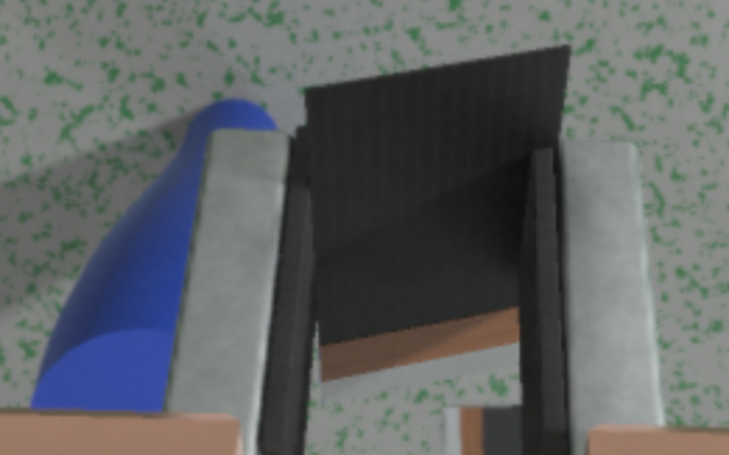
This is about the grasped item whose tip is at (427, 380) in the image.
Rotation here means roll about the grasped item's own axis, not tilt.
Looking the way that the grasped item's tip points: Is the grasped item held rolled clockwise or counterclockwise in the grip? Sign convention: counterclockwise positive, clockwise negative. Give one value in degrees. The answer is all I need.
+14
